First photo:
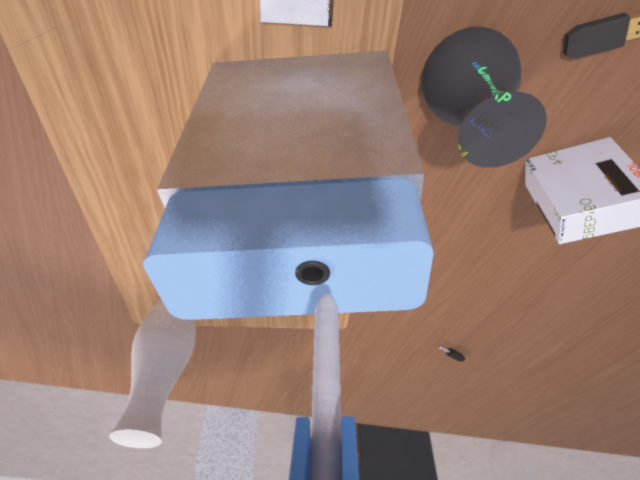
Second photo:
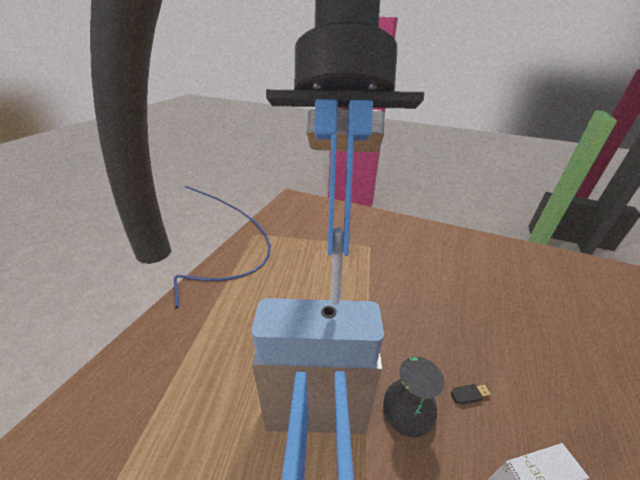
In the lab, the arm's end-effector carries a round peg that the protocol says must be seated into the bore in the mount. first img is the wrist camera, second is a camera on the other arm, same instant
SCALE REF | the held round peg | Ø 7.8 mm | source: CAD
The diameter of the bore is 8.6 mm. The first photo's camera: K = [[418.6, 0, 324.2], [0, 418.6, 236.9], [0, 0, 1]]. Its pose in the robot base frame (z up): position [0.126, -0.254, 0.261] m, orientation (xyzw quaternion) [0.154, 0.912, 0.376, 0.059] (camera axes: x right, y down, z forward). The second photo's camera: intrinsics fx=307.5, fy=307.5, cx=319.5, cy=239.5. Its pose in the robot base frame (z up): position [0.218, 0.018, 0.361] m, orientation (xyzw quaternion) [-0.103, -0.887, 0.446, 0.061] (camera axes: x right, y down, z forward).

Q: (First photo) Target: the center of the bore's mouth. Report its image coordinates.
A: (312, 275)
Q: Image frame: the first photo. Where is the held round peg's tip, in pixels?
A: (326, 298)
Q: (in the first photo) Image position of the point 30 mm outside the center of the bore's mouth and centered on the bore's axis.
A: (311, 348)
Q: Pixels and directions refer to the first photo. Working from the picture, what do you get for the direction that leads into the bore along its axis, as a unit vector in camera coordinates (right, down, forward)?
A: [-0.01, -0.70, 0.71]
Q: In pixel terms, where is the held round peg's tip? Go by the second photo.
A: (335, 302)
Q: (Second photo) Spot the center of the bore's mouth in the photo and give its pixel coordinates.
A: (328, 311)
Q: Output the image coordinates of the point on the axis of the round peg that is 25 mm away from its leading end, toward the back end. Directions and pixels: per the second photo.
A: (336, 277)
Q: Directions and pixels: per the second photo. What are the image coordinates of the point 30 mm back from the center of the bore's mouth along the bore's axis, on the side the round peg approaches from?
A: (330, 285)
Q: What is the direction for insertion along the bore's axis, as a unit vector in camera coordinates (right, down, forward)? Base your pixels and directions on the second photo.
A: [-0.02, 0.80, 0.59]
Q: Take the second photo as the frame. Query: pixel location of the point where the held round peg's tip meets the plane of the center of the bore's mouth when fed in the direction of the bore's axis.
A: (334, 311)
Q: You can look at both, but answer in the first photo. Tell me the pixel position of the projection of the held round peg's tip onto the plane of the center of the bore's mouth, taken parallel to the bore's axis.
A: (326, 274)
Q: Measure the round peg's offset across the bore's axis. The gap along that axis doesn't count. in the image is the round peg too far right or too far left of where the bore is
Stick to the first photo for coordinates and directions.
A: too far right
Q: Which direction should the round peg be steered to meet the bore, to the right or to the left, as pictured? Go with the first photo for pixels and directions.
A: It should be steered to the left.
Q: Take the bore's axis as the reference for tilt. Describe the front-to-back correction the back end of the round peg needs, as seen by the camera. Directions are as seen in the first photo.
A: Leaning away from the camera
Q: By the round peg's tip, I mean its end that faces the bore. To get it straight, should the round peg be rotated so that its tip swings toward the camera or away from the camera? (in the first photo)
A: Toward the camera
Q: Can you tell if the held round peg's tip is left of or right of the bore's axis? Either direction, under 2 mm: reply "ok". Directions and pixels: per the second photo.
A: Right
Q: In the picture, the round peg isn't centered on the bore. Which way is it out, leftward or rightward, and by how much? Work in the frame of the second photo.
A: Rightward, 5.0 mm
